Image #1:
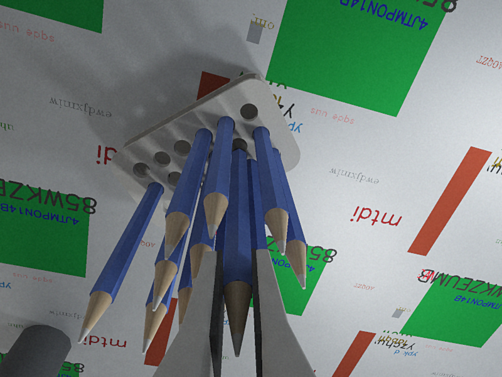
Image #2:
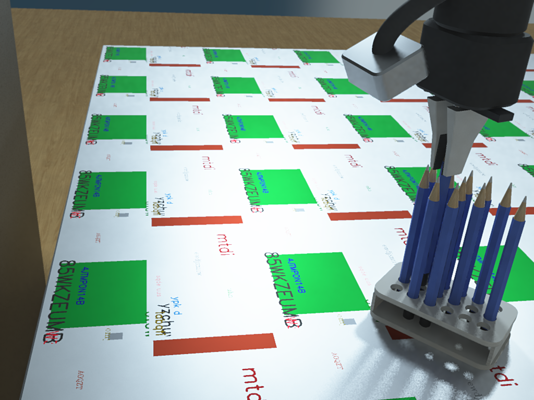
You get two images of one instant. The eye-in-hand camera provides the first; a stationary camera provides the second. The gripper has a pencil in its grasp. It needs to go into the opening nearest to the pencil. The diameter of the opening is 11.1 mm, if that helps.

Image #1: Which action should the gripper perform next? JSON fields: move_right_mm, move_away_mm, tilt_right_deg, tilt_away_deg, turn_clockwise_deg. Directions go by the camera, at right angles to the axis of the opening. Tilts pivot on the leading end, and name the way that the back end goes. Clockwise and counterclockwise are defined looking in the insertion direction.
{"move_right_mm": -0.1, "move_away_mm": 0.1, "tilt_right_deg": 0, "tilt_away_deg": 0, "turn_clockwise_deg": 0}
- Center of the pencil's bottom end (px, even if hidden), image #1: (238, 148)
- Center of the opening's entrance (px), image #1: (238, 146)
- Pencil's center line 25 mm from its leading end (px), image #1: (238, 164)
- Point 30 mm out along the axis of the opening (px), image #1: (238, 165)
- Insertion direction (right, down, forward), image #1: [-0.03, -0.45, 0.89]
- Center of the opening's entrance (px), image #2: (420, 286)
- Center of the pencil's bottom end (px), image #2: (420, 283)
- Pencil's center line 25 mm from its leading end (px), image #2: (426, 260)
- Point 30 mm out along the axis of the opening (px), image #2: (426, 258)
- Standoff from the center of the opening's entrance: 3.5 mm
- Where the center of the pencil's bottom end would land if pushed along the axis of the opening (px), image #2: (420, 286)
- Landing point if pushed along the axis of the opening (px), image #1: (238, 146)
